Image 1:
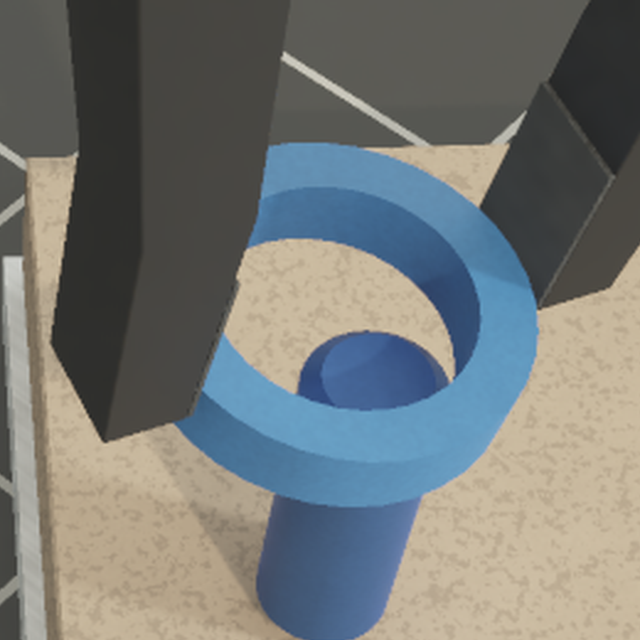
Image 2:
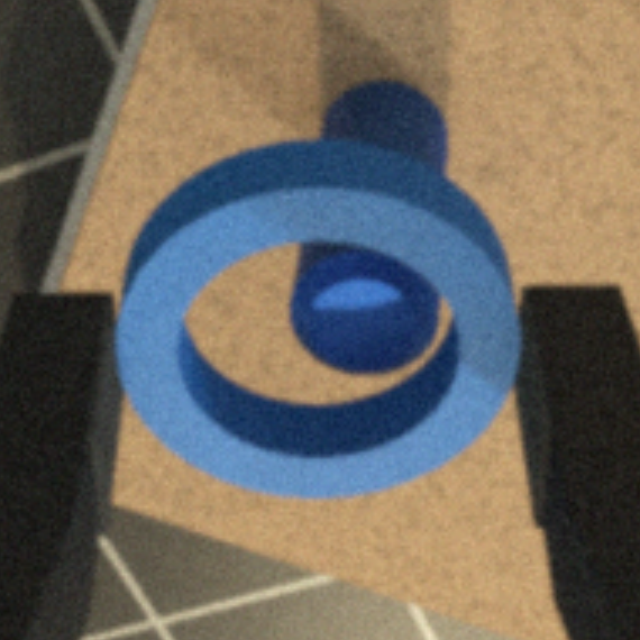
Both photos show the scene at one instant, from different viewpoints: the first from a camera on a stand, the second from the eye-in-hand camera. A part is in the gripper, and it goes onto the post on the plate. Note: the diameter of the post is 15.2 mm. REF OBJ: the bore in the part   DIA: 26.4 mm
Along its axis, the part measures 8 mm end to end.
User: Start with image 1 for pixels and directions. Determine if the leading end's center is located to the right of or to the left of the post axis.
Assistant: left

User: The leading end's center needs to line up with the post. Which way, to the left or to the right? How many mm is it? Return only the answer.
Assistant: 6.0 mm right

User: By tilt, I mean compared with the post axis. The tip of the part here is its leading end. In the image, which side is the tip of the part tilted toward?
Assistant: Left

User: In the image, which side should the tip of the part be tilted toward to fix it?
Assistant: Right

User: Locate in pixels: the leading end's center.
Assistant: [322, 345]

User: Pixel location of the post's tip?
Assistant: [378, 378]

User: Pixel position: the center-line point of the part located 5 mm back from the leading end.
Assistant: [336, 314]

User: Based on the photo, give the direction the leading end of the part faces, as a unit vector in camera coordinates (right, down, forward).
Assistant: [-0.12, 0.49, 0.86]

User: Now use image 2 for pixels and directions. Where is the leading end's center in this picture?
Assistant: [318, 302]

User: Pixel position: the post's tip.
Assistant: [363, 326]

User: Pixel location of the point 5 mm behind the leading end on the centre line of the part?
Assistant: [318, 335]

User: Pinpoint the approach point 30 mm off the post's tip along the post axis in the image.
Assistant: [340, 527]

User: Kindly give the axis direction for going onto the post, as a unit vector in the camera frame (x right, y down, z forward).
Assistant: [0.07, -0.60, 0.80]

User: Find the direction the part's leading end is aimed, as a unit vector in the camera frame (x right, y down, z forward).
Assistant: [-0.03, -0.66, 0.75]

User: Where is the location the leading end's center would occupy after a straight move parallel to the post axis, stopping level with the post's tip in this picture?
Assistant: [320, 288]

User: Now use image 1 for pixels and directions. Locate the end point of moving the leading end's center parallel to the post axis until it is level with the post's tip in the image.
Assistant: [319, 360]

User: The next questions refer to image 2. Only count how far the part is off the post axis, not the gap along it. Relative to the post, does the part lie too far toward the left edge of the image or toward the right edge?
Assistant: It lies too far toward the left edge.

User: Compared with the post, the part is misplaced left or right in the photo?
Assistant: Left
